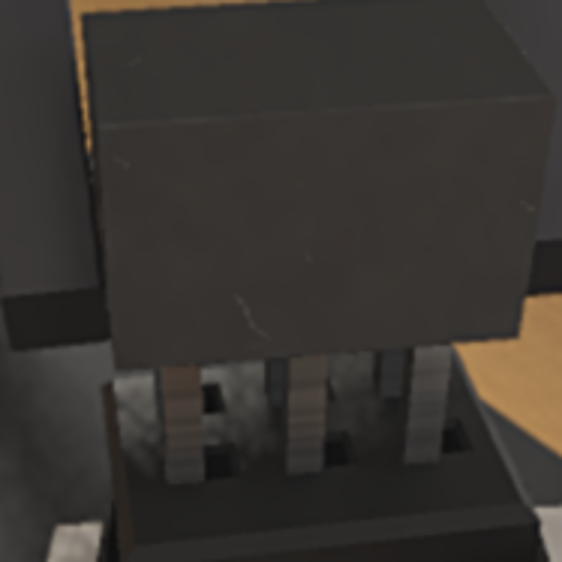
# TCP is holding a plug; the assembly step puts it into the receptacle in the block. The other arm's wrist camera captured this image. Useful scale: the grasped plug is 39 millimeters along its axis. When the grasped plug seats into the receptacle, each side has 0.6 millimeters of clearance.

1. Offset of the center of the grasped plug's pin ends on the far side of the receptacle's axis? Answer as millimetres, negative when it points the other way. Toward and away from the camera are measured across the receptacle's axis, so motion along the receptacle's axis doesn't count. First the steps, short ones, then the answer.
Leading end at [291, 428], receptacle at [313, 418]
Gap along the axis ≈ 0.8 mm
Pushed straight in, it lands at [292, 434]
Its miss has a component of 16.1 px nearer to the camera
Scale that way ≈ 5.27 px/mm
Offset = 16.1 / 5.27 = 3.1 mm
So: -3.1

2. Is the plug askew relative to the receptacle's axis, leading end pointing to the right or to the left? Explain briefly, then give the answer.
Leading end at [291, 428]
30 mm back along its center line: [300, 151]
If it were straight, that would be at [288, 148]
The difference has a component of 11.8 px to the right
At about 11.11 px/mm, that's 11.8 / 11.11 = 1.1 mm
Its rear end leans asin(1.1 / 30) = 2° that way, so its leading end points to the left
So: left

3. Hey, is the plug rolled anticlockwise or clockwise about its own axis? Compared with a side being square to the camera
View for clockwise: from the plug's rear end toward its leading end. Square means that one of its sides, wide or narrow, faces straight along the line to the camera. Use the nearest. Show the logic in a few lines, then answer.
Across its leading end, its midline runs from [160, 439] to [421, 417]
Square to the camera, that would run from [160, 425] to [424, 431]
So it's rolled about 10° anticlockwise
So: anticlockwise
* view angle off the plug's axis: 55°
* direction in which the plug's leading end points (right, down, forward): [0.02, 0.72, 0.69]
